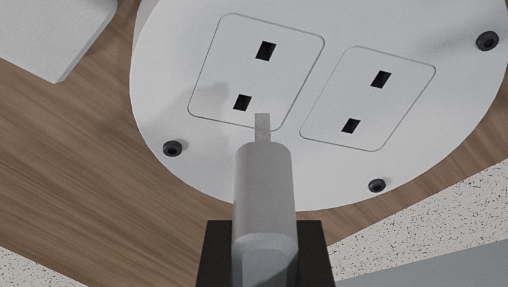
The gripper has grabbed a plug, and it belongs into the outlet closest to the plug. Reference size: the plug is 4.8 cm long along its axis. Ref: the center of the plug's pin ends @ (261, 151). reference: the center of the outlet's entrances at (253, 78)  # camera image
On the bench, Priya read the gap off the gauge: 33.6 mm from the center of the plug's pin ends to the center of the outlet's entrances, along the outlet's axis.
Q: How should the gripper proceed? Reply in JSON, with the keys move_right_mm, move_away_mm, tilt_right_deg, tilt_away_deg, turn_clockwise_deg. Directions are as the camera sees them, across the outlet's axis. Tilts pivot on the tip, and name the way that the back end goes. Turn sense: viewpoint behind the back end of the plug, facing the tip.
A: {"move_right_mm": 0.7, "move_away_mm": 0.7, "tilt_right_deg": 5, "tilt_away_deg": 5, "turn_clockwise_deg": 20}
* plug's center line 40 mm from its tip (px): (263, 269)
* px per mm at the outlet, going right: 3.1
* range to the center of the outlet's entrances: 18.3 cm
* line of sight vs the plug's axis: 42°
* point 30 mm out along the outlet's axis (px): (263, 144)
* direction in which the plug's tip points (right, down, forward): [0.00, -0.66, 0.75]
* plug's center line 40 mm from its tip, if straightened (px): (279, 276)
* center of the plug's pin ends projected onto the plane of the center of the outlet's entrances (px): (251, 76)
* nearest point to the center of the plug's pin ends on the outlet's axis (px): (264, 153)
